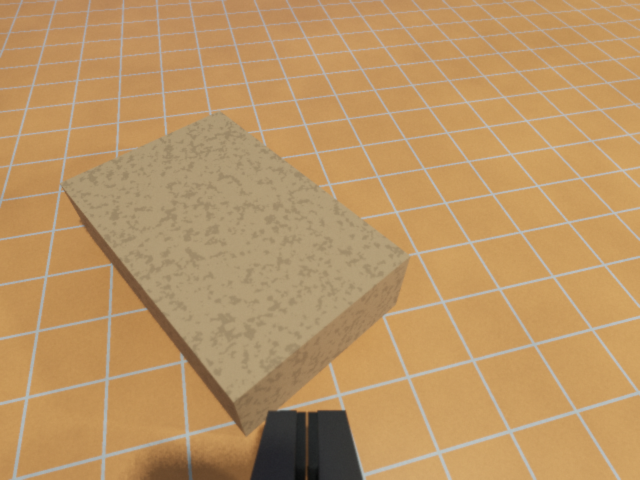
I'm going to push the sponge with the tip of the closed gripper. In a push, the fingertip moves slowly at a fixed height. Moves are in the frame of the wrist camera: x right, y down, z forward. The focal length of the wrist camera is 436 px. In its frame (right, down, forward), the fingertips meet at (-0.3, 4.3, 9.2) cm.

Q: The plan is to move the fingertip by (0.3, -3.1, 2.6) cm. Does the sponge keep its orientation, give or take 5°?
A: No

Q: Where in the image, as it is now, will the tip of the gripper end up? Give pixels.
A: (321, 284)

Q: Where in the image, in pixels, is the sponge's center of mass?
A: (230, 245)
